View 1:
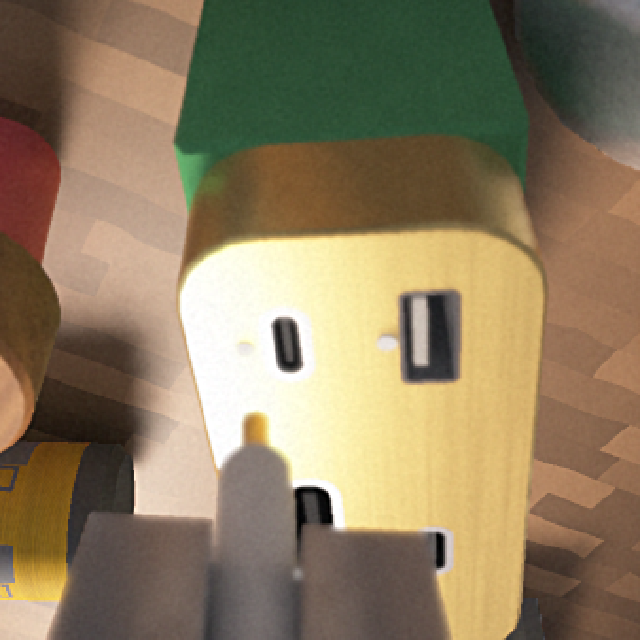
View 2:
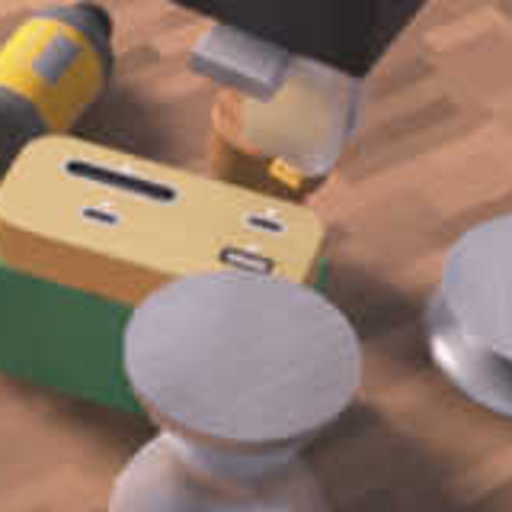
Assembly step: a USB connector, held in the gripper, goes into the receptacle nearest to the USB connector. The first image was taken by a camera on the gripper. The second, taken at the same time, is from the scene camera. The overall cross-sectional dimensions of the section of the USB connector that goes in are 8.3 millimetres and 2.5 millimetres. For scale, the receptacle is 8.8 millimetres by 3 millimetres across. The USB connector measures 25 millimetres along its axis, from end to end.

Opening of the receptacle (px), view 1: x=287, y=345
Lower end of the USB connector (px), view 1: x=254, y=446
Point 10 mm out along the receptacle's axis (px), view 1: x=284, y=428
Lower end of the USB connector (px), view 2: x=285, y=178
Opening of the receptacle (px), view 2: x=265, y=224
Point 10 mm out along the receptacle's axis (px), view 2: x=269, y=192
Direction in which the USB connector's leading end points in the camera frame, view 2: [-0.21, 0.48, 0.85]
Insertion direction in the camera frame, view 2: [-0.04, 0.61, 0.79]
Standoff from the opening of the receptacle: 14 mm
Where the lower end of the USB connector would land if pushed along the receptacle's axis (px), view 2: x=278, y=221
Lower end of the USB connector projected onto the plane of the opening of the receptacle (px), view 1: x=261, y=328
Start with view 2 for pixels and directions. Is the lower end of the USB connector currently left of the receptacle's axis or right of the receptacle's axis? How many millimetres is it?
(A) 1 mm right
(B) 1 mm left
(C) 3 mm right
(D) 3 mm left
C
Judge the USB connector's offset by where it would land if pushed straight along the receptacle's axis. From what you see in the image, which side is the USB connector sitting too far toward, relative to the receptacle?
The right
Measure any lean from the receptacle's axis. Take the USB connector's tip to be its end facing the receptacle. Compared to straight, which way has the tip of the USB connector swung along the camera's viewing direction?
Away from the camera
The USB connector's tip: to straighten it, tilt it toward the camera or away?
Toward, by 7°.
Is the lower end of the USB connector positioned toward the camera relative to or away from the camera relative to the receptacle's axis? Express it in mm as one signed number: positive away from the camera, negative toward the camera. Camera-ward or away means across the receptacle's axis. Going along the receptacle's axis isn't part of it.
2
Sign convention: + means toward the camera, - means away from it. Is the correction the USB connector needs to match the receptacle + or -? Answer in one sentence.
The correction is +.
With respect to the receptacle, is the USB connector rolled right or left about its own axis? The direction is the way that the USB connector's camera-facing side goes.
Left
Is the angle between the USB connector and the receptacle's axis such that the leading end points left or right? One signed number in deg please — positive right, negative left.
-11
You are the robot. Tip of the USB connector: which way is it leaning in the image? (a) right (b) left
b
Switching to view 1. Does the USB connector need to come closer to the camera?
No.
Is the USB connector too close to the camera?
Yes.
